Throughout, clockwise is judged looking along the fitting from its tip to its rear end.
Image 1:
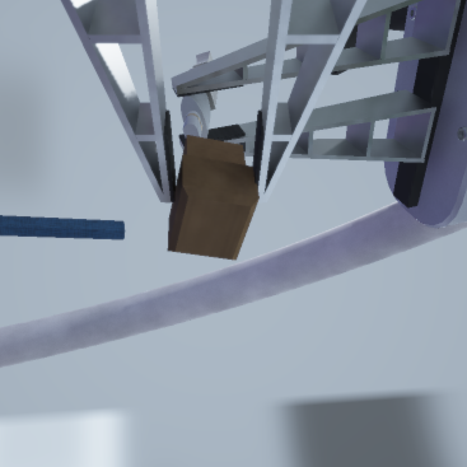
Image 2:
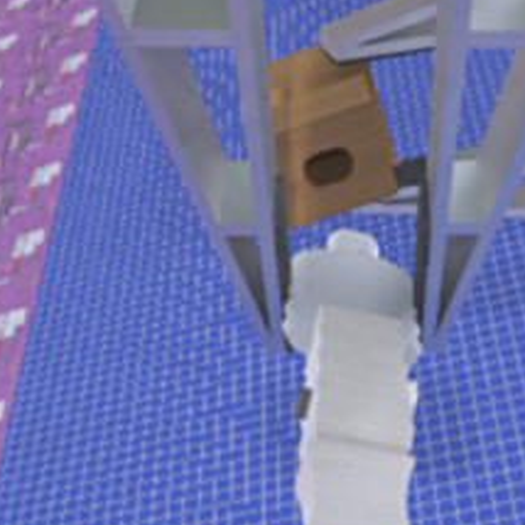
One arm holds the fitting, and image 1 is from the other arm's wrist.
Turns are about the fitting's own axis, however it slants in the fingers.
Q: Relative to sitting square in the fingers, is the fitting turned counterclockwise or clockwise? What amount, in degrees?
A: Counterclockwise, 13 degrees
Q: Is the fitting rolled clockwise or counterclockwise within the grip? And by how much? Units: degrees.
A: Counterclockwise, 13 degrees
